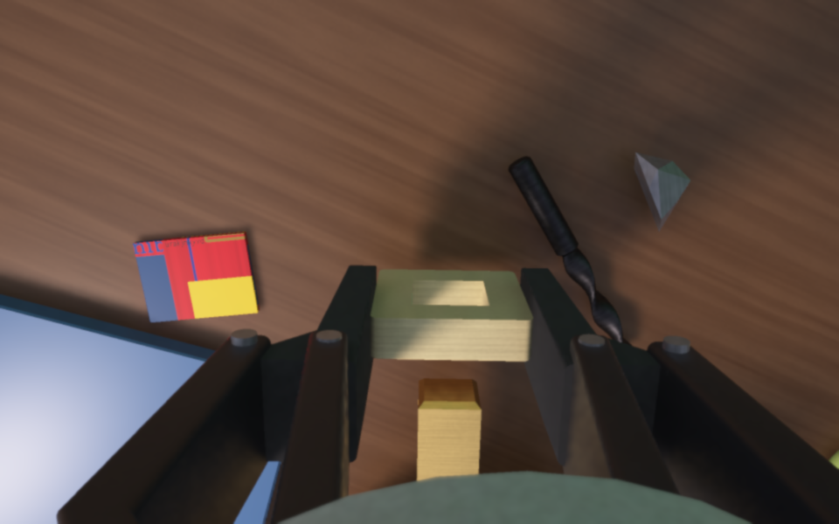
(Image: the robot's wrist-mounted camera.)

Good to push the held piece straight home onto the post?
Yes. It's lined up and straight, so push it straight on.
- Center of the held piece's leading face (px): (448, 329)
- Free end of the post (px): (448, 389)
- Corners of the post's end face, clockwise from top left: (424, 378), (471, 379), (475, 401), (424, 401)
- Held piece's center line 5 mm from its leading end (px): (448, 311)
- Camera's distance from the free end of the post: 18.2 cm
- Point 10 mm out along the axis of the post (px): (449, 354)
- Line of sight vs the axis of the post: 63 degrees

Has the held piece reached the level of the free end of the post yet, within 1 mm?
No
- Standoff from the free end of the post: 17 mm
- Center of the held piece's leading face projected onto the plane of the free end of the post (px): (446, 389)
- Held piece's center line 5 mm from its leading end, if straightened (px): (448, 311)
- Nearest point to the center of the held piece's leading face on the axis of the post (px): (450, 329)
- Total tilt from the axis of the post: 0 degrees
